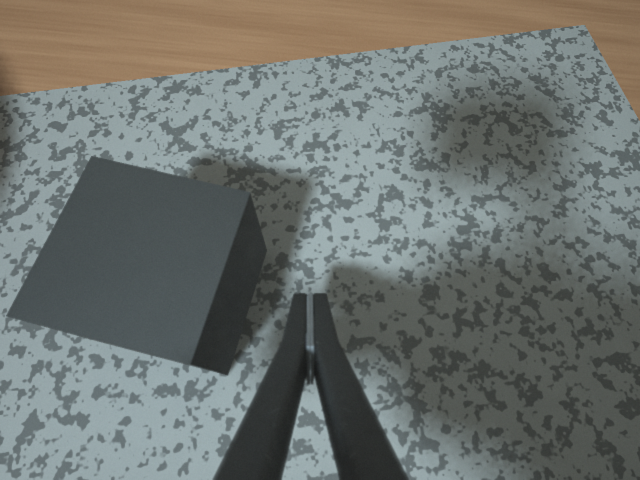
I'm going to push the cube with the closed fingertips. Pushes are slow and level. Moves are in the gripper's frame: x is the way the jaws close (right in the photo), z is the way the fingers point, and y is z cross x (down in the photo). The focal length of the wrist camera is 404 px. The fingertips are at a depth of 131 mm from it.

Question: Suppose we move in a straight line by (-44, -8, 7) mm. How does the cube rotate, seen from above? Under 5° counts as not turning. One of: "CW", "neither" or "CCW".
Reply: neither
